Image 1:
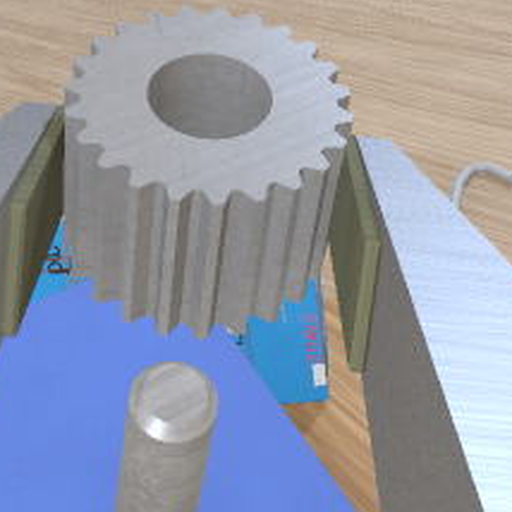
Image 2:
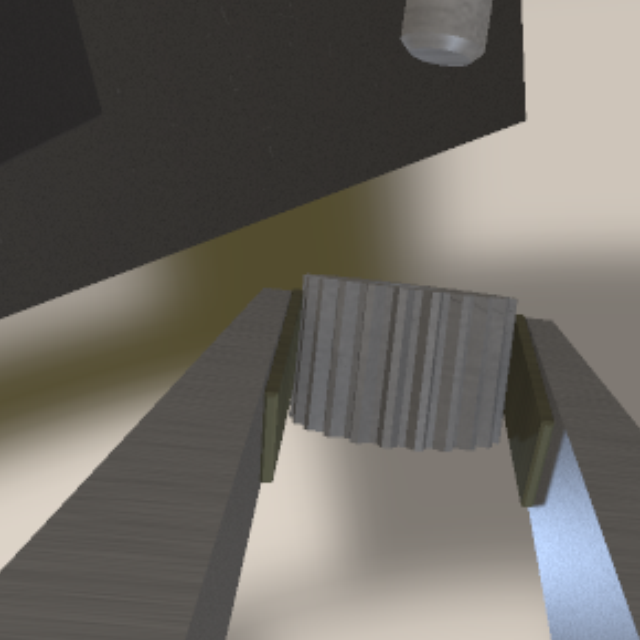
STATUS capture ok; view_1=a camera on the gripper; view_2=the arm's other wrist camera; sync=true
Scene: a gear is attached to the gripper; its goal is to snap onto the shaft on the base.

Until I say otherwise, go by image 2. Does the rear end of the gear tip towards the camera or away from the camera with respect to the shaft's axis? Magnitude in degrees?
0 degrees
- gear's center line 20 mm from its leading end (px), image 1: (208, 111)
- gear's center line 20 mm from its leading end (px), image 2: (397, 409)
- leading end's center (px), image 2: (411, 286)
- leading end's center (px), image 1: (196, 225)
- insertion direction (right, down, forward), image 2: [0.15, -0.98, -0.08]
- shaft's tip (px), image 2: (440, 57)
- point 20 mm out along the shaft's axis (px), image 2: (421, 185)
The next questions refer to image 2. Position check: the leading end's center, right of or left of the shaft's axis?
right
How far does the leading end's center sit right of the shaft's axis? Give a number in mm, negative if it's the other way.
0.8
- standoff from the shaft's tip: 35.9 mm
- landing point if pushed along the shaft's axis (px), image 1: (169, 392)
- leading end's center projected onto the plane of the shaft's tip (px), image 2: (445, 58)
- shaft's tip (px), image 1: (175, 393)
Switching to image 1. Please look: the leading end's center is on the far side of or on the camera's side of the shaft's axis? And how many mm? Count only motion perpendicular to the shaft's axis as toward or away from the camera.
0.0 mm
